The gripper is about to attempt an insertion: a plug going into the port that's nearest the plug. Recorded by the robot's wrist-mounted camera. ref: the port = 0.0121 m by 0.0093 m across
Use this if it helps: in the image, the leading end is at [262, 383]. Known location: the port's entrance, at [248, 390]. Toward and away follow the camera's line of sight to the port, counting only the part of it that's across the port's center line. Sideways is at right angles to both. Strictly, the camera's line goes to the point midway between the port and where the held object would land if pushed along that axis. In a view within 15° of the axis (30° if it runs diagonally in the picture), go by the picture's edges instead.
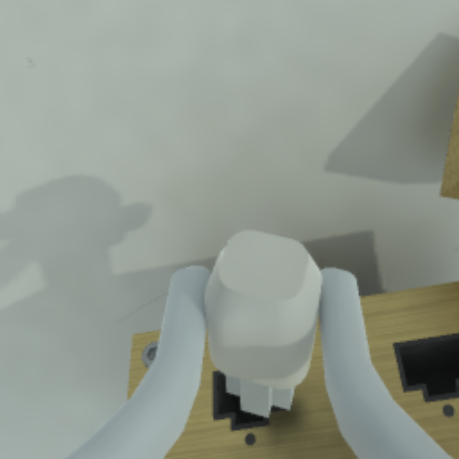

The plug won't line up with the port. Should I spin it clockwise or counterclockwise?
Spin it 18° counterclockwise.
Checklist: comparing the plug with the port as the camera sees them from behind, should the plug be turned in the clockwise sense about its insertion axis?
No
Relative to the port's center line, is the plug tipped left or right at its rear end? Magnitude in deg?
right, 13 degrees
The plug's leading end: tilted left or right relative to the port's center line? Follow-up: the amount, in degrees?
left, 13 degrees
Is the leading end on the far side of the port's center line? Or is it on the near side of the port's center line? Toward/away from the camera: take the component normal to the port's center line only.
near side
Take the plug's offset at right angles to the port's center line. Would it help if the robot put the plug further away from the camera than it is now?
Yes
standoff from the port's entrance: 6.9 mm
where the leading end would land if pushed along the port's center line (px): [270, 396]
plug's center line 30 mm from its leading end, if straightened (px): [221, 308]
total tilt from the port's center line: 13 degrees
